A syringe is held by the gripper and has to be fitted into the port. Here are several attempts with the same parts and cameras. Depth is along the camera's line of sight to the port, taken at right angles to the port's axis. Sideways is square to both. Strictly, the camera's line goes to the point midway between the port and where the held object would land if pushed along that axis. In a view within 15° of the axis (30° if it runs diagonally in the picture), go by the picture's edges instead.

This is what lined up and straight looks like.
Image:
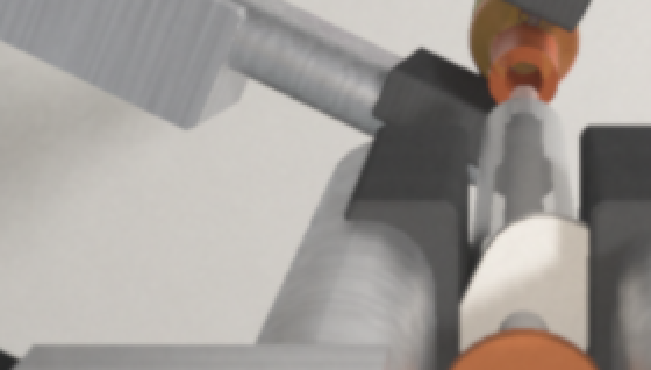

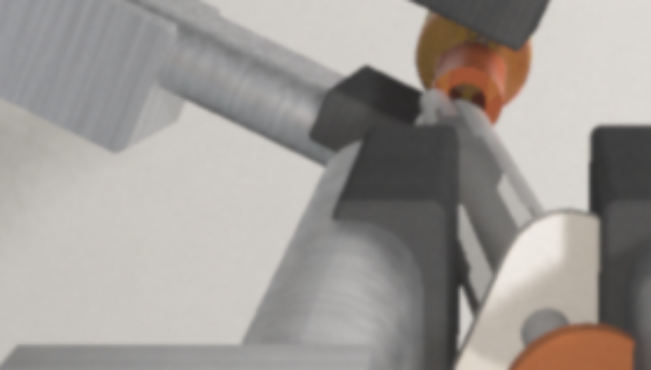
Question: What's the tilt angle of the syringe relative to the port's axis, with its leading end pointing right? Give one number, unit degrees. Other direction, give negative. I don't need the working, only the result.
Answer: -10
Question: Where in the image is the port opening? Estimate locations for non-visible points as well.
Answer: (465,103)
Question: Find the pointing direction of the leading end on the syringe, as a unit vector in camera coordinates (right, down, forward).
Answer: [-0.19, -0.21, 0.96]

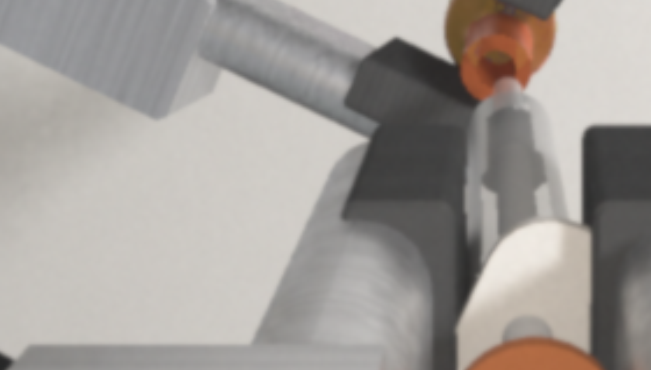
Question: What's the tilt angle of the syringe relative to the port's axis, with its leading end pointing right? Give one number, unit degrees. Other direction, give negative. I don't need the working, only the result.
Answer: -2
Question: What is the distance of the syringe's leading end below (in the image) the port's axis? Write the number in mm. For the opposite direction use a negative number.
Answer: 1.1
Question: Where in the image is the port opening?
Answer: (496,69)
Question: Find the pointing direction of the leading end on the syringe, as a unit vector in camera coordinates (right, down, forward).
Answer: [-0.04, -0.24, 0.97]

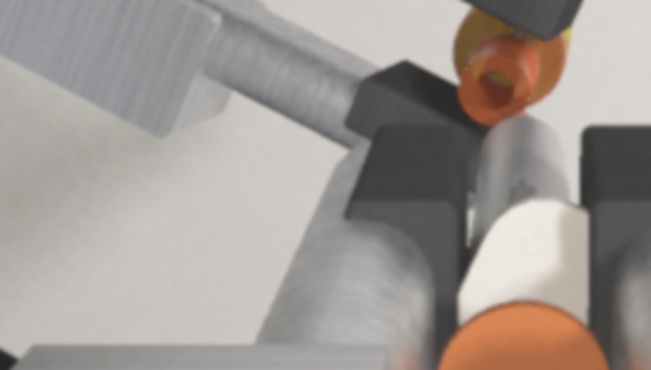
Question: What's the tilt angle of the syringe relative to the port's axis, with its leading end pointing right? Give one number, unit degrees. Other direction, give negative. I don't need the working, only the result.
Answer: -4
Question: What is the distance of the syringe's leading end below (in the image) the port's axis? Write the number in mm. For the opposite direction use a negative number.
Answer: 4.3
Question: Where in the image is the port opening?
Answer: (494,90)
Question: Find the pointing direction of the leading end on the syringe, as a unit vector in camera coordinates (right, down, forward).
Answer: [-0.01, -0.15, 0.99]

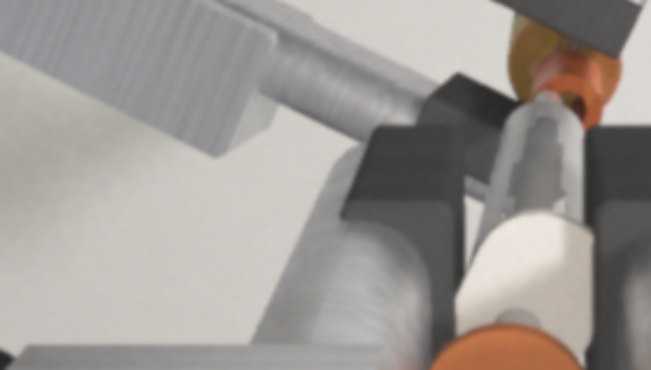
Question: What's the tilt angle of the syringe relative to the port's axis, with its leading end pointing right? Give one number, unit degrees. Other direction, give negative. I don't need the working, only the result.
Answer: 2
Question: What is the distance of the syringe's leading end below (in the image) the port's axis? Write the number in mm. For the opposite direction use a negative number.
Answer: -1.5
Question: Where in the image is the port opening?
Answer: (566,110)
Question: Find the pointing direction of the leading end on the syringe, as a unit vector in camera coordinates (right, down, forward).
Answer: [0.04, -0.21, 0.98]

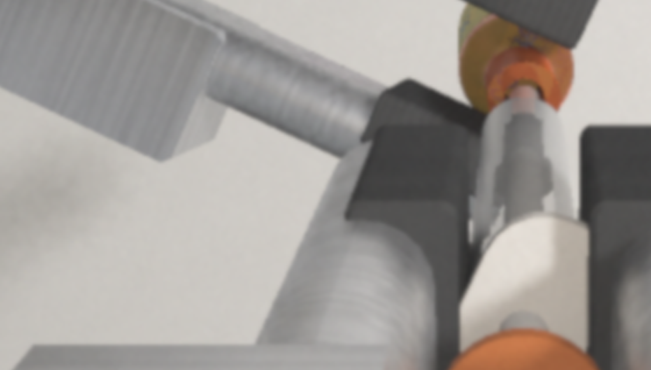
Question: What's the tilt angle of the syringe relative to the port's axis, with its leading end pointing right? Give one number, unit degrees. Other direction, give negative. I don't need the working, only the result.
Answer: 3
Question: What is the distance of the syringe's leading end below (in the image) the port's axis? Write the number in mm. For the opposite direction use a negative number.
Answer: 0.0
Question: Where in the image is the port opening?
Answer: (524,98)
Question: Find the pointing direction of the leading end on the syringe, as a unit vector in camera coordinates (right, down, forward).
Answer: [-0.01, -0.22, 0.98]

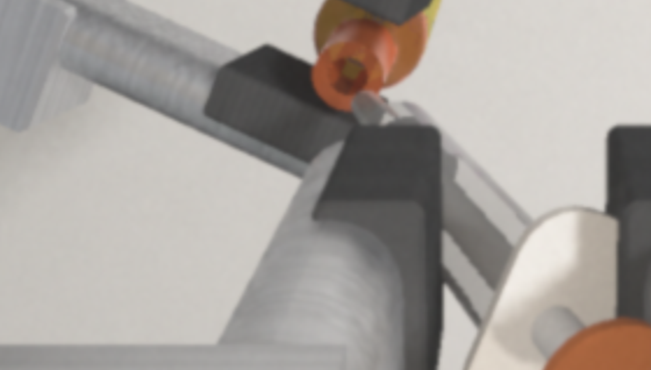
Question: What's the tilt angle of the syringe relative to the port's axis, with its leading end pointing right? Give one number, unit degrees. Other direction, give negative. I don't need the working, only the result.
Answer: -16
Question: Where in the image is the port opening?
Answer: (348,76)
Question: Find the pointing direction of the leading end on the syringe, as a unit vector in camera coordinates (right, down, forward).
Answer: [-0.32, -0.21, 0.92]
